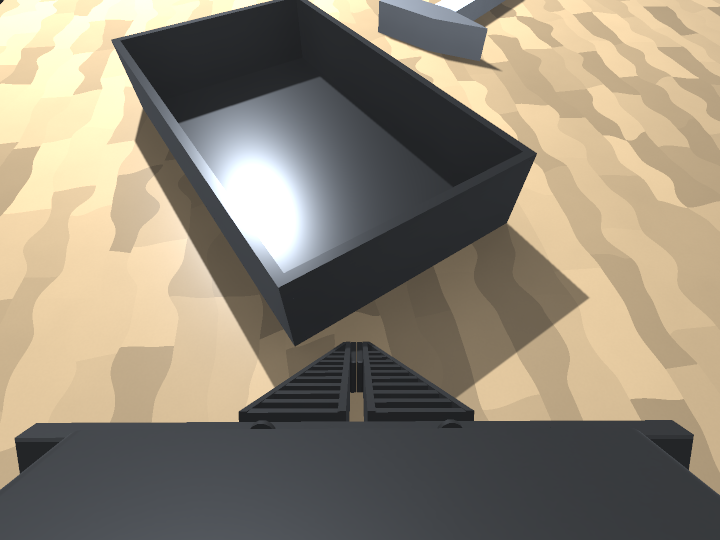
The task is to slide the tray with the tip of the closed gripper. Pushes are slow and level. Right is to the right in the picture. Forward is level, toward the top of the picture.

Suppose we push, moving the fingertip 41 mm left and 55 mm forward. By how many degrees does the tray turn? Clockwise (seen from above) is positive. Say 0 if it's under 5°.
12

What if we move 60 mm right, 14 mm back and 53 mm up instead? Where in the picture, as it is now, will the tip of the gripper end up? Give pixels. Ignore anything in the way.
(618, 316)
